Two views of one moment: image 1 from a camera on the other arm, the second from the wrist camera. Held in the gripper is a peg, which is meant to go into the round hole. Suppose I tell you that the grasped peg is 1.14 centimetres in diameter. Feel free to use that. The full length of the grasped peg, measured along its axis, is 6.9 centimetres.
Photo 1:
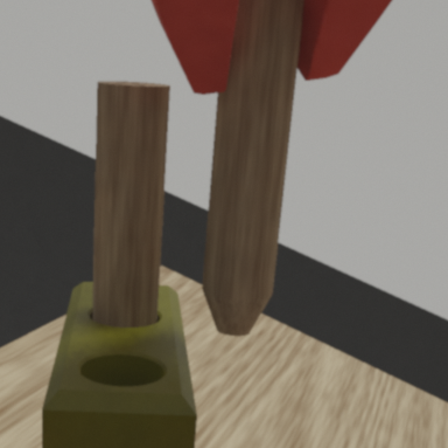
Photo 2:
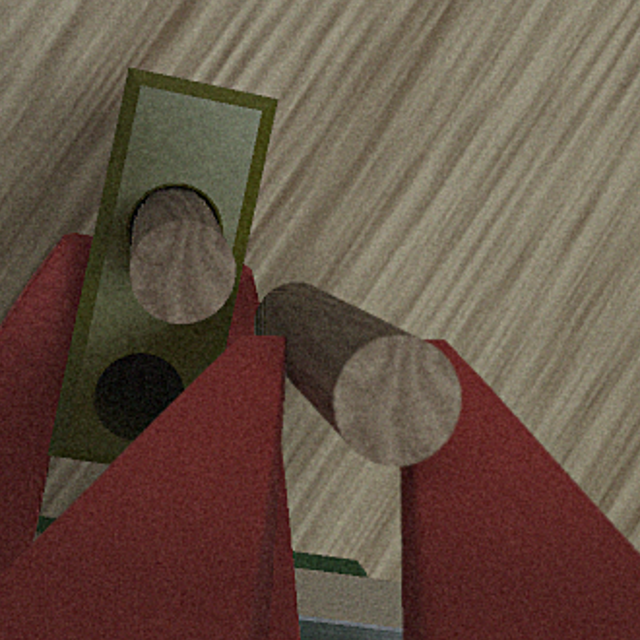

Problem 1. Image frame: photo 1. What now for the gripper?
Tilt the peg's rear end 5° toward the camera, pivoting on its tip. Shift the peg 0.0168 m left and 0.0160 m toward the camera. Then push it straight in.
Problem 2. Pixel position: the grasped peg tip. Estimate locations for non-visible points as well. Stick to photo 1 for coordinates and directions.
x=233, y=331
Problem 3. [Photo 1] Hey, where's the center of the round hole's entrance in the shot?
x=122, y=367
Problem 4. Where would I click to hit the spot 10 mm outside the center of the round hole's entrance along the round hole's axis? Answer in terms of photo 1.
x=124, y=303
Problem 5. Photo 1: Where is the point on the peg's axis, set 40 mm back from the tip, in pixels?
x=257, y=71
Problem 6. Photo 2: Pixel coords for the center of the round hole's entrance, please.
x=139, y=397
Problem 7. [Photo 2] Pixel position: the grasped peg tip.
x=288, y=319
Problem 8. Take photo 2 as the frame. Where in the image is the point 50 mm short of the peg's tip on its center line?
x=356, y=369
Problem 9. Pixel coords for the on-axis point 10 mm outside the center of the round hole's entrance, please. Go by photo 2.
x=139, y=416
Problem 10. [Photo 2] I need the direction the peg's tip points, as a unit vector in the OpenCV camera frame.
[-0.21, 0.02, 0.98]
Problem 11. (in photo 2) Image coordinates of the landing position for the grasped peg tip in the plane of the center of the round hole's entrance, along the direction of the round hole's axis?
x=288, y=317
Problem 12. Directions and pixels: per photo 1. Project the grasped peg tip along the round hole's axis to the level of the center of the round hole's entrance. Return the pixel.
x=232, y=337
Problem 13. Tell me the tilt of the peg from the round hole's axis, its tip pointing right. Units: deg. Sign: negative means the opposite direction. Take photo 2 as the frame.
-2
